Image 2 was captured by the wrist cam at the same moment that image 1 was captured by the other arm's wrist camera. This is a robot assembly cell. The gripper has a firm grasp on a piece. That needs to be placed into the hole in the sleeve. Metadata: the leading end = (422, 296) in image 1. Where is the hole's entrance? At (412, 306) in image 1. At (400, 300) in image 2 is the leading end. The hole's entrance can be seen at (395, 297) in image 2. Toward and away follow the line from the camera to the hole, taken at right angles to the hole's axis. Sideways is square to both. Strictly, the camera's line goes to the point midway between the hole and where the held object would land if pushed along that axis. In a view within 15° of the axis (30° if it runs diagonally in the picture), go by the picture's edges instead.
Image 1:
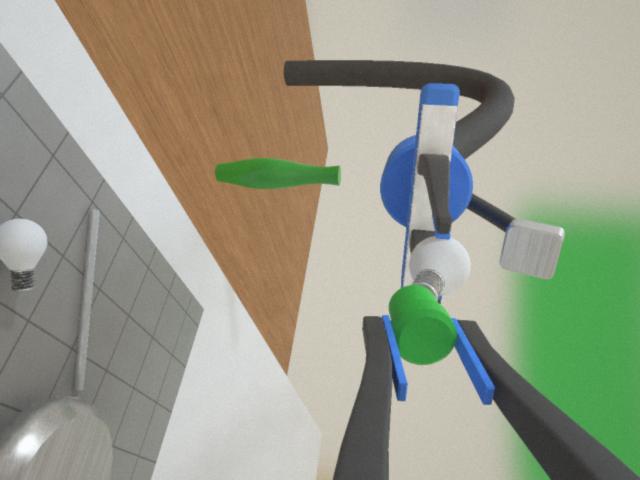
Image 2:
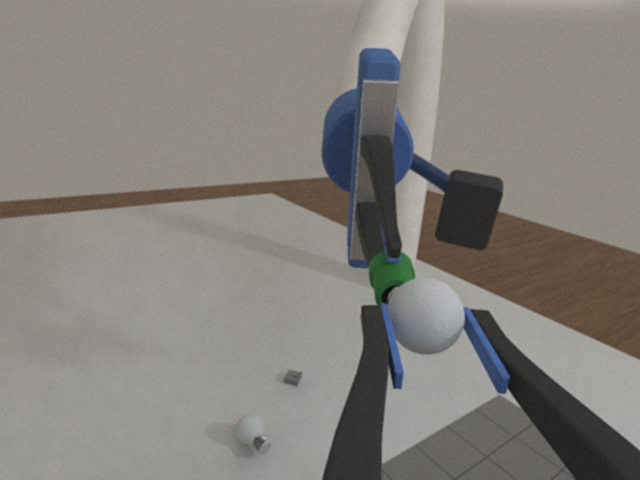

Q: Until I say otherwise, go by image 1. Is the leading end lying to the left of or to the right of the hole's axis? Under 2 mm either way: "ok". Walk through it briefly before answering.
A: Leading end at (422, 296), hole at (412, 306)
Gap along the axis ≈ 9.2 mm
Pushed straight in, it lands at (427, 306)
Its miss has a component of 13.4 px right
Scale that way ≈ 2.71 px/mm
Offset = 13.4 / 2.71 = 4.9 mm
=> right
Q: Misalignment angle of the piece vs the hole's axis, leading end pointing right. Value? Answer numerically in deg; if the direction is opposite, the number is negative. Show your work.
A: Leading end at (422, 296)
30 mm back along its center line: (440, 262)
If it were straight, that would be at (408, 267)
The difference has a component of 31.0 px right
At about 2.26 px/mm, that's 31.0 / 2.26 = 13.7 mm
Its tail end leans asin(13.7 / 30) = 27° that way, so its leading end points left
=> -27
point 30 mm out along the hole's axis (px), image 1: (400, 275)
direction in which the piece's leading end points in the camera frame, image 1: [-0.46, 0.40, -0.80]
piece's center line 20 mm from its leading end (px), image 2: (417, 311)
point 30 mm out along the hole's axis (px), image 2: (405, 346)
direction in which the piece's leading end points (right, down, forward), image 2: [-0.13, -0.06, 0.99]
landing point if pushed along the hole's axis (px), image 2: (398, 287)
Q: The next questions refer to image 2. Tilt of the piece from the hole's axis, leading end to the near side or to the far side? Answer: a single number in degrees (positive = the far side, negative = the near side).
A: 23
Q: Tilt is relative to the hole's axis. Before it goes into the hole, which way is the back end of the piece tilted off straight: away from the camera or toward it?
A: The back end is tilted 23° toward the camera.
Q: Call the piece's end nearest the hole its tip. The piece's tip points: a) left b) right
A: a
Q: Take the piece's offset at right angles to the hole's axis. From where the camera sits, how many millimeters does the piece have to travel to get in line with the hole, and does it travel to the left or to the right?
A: 1.7 mm, to the left
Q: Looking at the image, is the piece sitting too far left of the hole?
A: No
